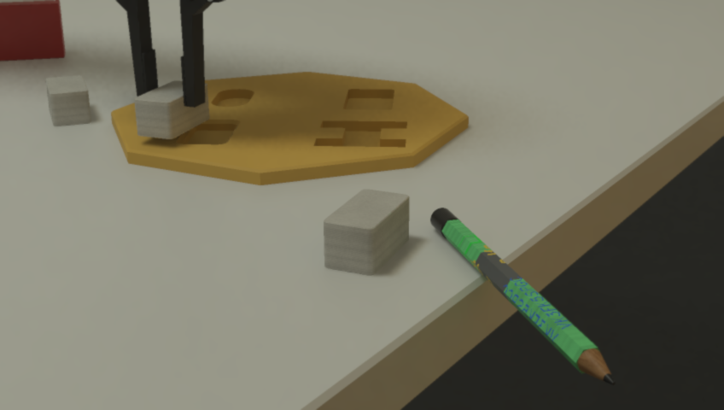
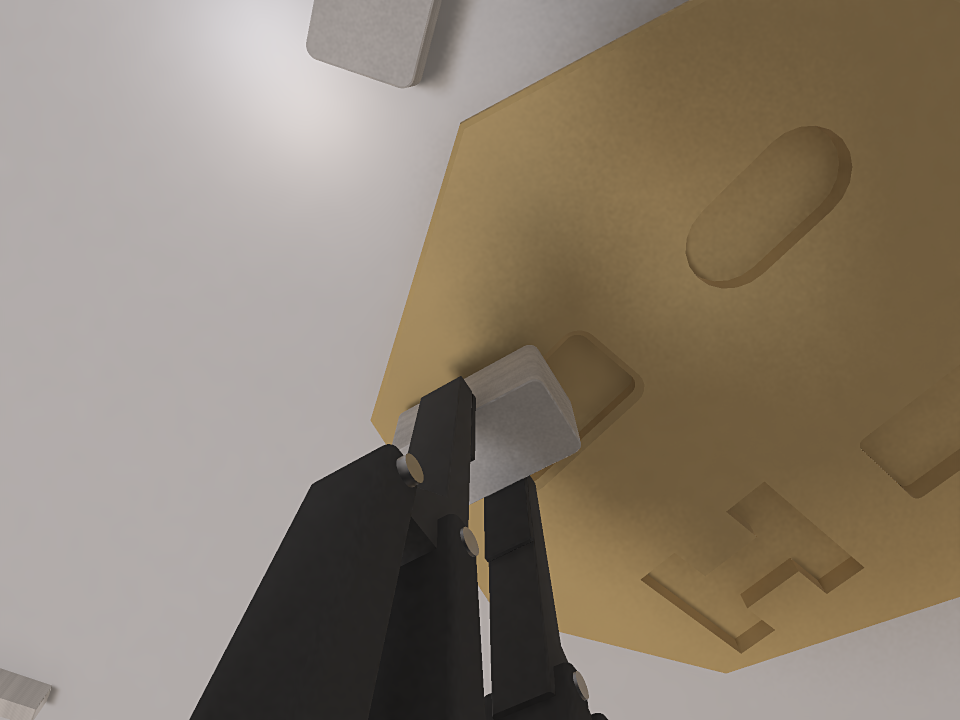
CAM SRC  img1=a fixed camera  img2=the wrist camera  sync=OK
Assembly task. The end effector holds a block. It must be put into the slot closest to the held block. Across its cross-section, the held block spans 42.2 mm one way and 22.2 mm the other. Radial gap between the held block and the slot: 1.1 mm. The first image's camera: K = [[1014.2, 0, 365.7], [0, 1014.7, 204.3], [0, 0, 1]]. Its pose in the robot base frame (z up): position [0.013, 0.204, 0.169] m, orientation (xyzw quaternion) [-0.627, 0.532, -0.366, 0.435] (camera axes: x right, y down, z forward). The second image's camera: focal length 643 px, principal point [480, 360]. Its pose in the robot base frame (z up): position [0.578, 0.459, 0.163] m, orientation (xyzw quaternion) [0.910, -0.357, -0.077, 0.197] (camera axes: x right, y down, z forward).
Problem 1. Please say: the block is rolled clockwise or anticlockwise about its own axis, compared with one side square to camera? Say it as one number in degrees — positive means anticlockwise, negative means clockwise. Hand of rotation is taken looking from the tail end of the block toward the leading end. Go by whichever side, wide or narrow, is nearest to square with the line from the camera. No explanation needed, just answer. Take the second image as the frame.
32
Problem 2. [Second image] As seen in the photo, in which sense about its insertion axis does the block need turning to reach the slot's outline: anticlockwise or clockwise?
anticlockwise
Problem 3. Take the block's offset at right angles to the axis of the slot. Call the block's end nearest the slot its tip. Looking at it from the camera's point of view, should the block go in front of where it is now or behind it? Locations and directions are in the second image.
behind
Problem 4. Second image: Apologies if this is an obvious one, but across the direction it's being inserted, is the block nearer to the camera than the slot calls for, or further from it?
nearer
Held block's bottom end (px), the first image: [174, 126]
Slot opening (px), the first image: [209, 131]
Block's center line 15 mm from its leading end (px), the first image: [172, 100]
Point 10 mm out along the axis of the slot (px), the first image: [208, 114]
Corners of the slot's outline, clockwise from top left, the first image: [196, 120], [237, 120], [223, 143], [178, 143]
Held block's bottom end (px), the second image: [484, 411]
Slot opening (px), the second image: [552, 416]
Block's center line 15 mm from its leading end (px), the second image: [484, 441]
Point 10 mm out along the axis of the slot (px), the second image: [556, 434]
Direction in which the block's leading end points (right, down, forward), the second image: [0.01, -0.41, 0.91]
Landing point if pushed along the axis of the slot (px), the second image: [484, 402]
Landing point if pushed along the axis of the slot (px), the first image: [175, 135]
